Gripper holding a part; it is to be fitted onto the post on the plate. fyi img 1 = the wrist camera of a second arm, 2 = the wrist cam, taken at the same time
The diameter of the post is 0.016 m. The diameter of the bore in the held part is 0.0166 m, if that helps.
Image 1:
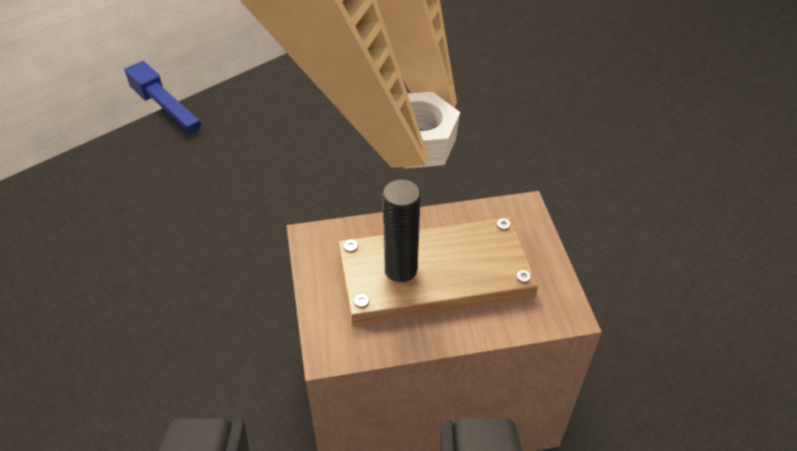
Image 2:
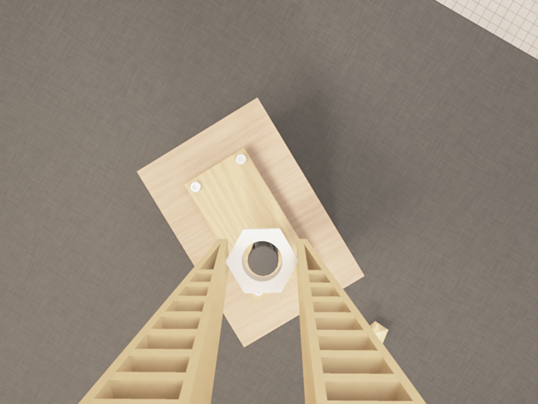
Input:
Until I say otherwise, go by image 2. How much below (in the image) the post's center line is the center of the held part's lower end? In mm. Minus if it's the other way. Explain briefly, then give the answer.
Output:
Leading end at (262, 257), post at (262, 261)
Gap along the axis ≈ 29.3 mm
Pushed straight on, it lands at (264, 248)
Its miss has a component of 12.9 px toward the top of the picture
Scale that way ≈ 1.98 px/mm
Offset = 12.9 / 1.98 = 6.5 mm
Answer: -6.5

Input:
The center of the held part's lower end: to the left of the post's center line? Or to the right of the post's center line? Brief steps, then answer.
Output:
Leading end at (262, 257), post at (262, 261)
Gap along the axis ≈ 29.3 mm
Pushed straight on, it lands at (264, 248)
Its miss has a component of 1.8 px to the right
Scale that way ≈ 1.99 px/mm
Offset = 1.8 / 1.99 = 0.9 mm
Answer: right

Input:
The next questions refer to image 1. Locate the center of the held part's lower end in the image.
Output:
(417, 143)

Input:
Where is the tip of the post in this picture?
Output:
(401, 192)

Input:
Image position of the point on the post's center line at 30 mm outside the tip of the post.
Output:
(402, 136)

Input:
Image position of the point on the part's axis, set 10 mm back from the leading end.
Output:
(419, 123)

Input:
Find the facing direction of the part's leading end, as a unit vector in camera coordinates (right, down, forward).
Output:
[-0.06, 0.65, 0.76]

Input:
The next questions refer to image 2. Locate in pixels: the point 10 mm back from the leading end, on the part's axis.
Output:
(262, 260)

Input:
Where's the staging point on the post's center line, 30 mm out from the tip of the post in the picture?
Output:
(260, 272)

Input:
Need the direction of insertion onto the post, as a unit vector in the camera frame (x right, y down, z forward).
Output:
[0.02, -0.04, 1.00]

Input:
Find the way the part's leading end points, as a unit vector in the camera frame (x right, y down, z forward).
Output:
[0.01, 0.02, 1.00]

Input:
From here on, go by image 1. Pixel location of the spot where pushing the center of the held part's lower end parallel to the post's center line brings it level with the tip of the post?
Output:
(415, 197)

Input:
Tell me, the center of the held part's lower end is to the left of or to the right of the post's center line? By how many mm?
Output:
5.9 mm right

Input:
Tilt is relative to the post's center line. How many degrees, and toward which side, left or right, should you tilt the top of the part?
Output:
3 degrees, left
